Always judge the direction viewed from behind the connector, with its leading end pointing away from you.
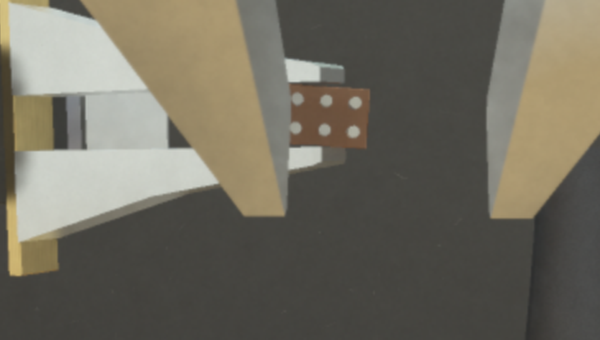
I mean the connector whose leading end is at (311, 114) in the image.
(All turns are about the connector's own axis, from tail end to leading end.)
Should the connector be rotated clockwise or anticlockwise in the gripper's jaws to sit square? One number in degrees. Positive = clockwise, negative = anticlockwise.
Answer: 5
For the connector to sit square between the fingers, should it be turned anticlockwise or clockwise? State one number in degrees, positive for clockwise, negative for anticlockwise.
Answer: 5
